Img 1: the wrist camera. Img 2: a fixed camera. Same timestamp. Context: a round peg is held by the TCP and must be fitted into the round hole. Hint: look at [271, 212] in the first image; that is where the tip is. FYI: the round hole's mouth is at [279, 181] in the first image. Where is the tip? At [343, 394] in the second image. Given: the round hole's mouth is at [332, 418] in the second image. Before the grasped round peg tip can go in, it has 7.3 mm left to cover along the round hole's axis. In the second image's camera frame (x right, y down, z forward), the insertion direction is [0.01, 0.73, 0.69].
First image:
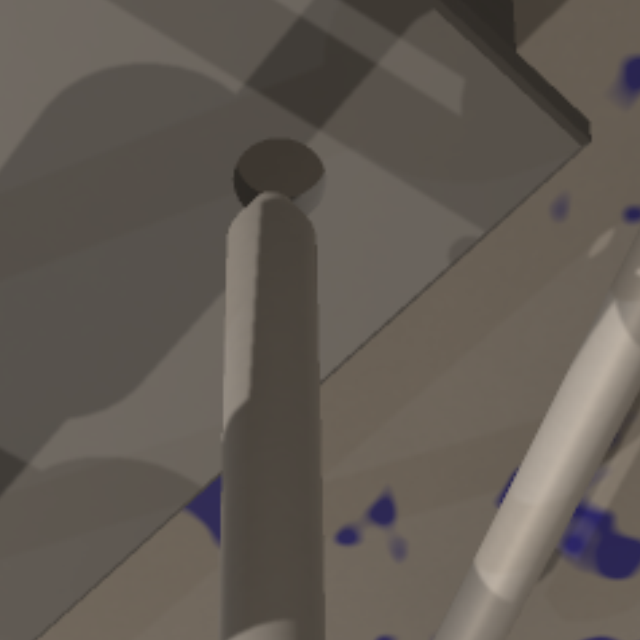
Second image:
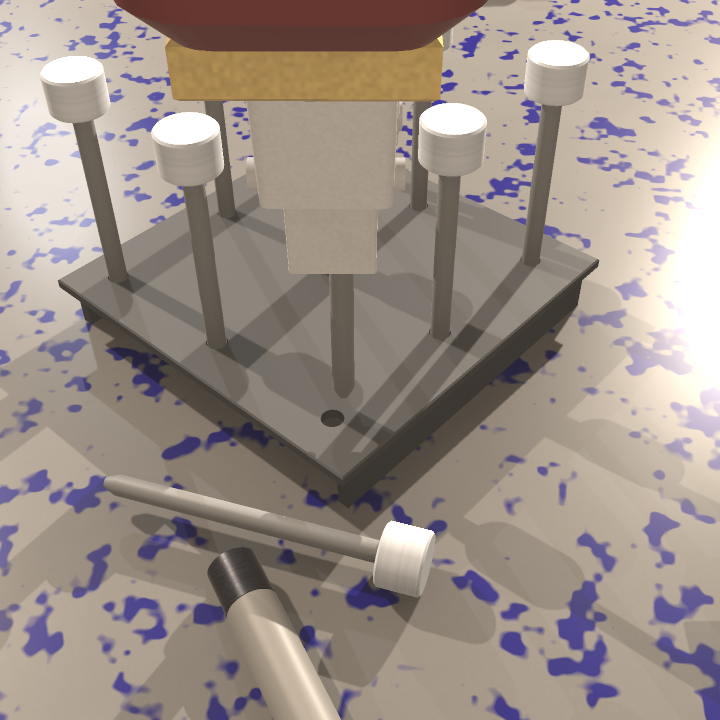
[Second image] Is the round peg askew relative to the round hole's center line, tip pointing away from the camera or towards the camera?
away

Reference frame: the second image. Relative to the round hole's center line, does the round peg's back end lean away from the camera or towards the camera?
towards

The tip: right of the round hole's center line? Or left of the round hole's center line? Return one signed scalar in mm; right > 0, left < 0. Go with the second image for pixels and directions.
3

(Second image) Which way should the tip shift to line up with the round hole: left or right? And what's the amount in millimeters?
3 mm left

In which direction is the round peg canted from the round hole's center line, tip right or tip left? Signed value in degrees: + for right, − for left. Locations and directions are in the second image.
-0.4
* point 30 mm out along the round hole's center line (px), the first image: [258, 530]
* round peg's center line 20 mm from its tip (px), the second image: [342, 326]
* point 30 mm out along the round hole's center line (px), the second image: [328, 314]
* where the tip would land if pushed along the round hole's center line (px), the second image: [344, 417]
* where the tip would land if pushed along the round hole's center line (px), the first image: [276, 138]
